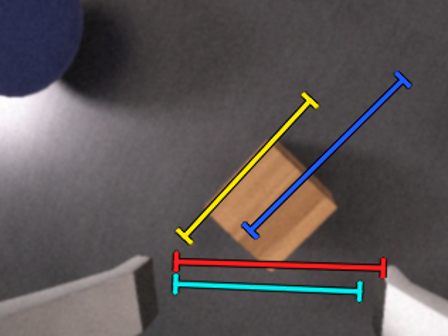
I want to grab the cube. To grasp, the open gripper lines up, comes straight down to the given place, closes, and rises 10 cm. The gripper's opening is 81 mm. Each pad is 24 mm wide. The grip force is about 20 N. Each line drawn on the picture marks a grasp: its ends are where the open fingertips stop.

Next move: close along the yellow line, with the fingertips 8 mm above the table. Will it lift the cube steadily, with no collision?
Yes.
